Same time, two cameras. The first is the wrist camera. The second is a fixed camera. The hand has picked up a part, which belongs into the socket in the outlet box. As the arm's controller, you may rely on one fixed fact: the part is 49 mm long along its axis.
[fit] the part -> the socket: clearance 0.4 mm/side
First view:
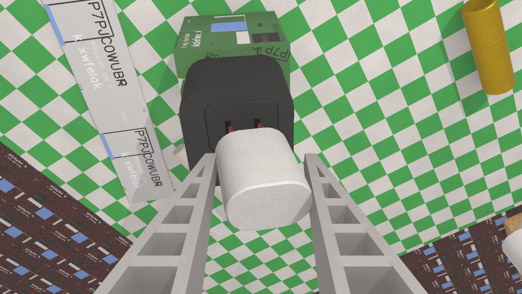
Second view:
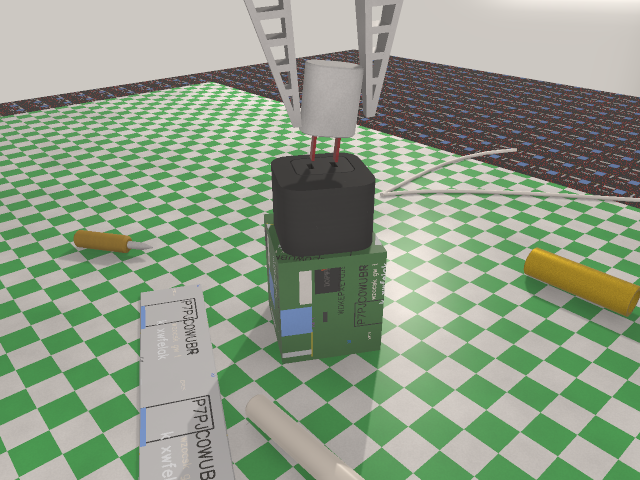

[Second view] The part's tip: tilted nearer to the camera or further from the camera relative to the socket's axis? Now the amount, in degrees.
2° nearer
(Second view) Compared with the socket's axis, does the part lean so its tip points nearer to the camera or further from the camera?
Nearer
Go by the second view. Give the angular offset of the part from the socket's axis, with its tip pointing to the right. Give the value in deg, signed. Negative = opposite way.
-6
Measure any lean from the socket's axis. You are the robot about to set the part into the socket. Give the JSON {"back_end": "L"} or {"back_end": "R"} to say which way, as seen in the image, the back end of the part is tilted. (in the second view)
{"back_end": "R"}
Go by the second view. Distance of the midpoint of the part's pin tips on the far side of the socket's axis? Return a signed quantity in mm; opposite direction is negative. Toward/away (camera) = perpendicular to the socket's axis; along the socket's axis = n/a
0.4
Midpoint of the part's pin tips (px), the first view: (245, 130)
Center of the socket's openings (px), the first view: (242, 127)
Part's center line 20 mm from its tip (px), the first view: (253, 156)
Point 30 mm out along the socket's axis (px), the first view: (246, 169)
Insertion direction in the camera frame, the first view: [-0.09, -0.57, 0.82]
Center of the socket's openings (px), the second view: (322, 165)
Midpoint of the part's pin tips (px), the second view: (323, 160)
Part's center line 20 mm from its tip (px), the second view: (327, 122)
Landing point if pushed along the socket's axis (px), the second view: (323, 165)
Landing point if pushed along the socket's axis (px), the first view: (244, 127)
